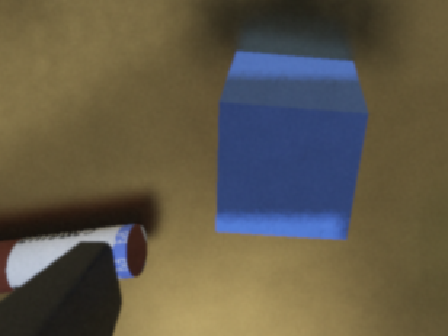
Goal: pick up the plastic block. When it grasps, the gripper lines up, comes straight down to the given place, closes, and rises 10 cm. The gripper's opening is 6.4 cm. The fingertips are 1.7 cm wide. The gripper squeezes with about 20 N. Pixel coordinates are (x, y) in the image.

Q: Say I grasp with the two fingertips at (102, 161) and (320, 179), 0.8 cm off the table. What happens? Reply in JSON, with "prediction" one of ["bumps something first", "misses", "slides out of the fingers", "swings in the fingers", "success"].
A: {"prediction": "bumps something first"}
